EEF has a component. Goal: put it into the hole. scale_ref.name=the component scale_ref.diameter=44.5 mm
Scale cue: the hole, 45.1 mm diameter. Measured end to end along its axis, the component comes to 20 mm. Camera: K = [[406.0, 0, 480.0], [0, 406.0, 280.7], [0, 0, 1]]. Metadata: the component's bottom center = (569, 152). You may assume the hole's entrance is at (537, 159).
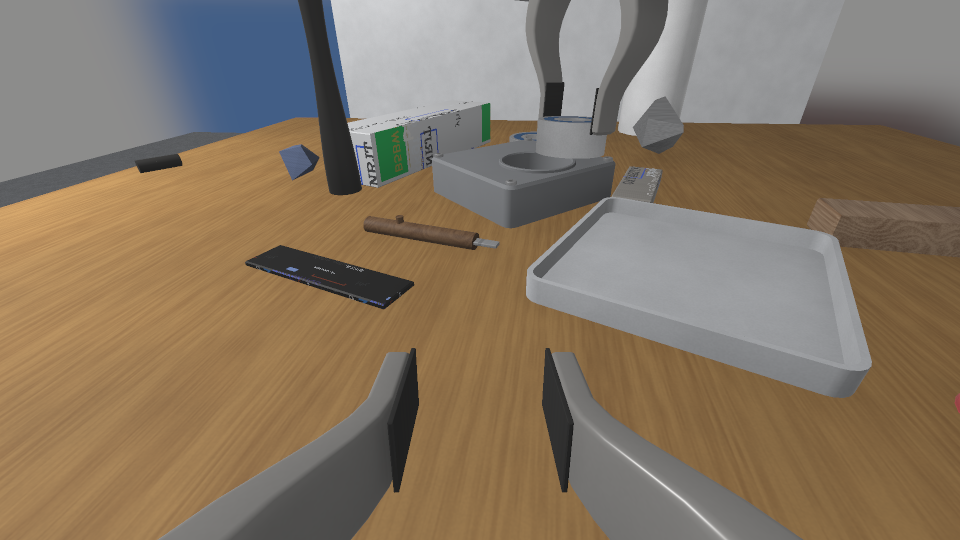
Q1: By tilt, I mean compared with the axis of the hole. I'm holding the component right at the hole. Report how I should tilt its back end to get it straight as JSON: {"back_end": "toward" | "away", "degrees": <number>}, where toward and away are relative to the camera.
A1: {"back_end": "toward", "degrees": 4}
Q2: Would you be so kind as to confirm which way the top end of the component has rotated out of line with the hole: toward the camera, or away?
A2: Away
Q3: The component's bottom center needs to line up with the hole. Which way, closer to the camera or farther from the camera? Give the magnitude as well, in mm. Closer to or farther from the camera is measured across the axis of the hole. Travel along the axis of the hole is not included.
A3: Hard to tell from this view: somewhere between 10.0 mm closer and 2.0 mm farther. A closer look or another angle would help.
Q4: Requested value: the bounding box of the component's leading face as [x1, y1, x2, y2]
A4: [535, 146, 604, 158]
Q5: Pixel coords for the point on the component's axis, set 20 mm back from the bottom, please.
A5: (572, 120)
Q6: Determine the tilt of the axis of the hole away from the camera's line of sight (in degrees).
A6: 76°
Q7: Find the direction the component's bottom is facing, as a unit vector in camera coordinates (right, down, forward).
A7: [-0.01, 0.89, 0.46]
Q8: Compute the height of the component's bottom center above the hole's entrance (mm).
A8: 3.7 mm
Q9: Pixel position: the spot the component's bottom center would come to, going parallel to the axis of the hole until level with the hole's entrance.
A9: (568, 157)
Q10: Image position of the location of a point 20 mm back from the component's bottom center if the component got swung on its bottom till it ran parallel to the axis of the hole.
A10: (572, 120)
